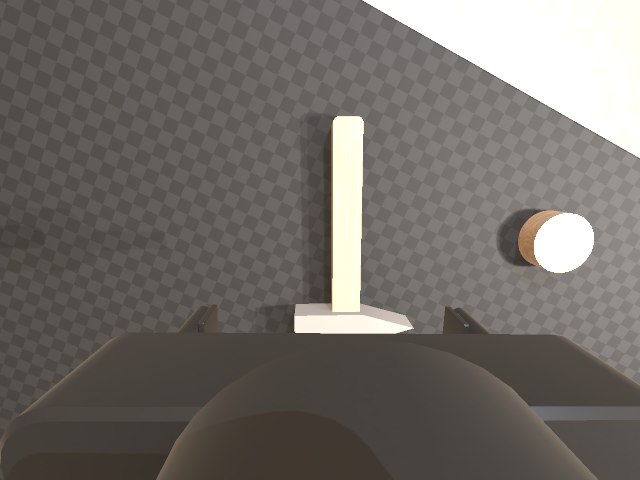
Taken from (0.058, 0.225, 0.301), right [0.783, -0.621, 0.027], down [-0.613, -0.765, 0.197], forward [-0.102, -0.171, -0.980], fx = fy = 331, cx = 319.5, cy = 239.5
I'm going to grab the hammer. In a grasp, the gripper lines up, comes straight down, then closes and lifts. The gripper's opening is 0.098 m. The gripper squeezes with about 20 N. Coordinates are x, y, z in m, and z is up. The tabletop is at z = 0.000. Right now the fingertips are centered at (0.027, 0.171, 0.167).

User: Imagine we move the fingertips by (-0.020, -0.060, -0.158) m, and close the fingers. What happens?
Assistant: It's held firmly, and lifts cleanly.

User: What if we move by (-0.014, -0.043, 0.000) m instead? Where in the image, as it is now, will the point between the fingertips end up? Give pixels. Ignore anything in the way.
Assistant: (365, 404)

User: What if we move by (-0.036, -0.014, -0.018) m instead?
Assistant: (291, 366)

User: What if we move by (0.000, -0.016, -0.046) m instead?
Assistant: (344, 305)

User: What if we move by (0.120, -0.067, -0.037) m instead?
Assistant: (577, 249)

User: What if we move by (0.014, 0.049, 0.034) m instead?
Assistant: (277, 224)

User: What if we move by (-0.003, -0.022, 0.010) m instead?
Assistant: (360, 372)

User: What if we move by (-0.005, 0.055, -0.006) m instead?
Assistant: (242, 227)

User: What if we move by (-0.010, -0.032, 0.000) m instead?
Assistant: (357, 382)
